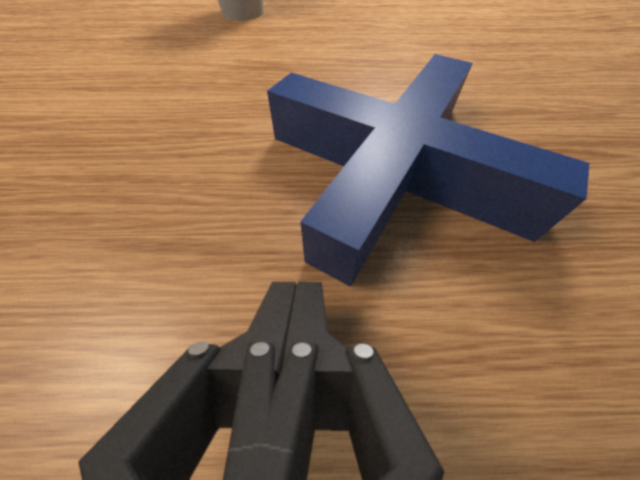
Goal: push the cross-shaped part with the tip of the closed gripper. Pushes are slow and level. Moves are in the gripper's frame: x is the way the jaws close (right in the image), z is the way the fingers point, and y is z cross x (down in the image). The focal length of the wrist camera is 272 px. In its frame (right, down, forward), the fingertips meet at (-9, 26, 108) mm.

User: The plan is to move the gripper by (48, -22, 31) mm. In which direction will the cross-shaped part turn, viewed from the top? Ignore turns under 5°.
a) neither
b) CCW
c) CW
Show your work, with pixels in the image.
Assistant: The push goes from (297, 304) to (403, 228).
In the image, it goes mostly right.
The center of mass is at (400, 148).
The push's line passes below the center of mass.
Pushing right, below the center of mass, turns it counterclockwise.
Answer: b

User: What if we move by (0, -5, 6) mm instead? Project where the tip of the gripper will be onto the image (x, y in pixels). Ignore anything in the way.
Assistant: (298, 286)

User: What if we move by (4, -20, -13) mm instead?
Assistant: (304, 276)

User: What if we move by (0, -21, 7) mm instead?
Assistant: (297, 248)
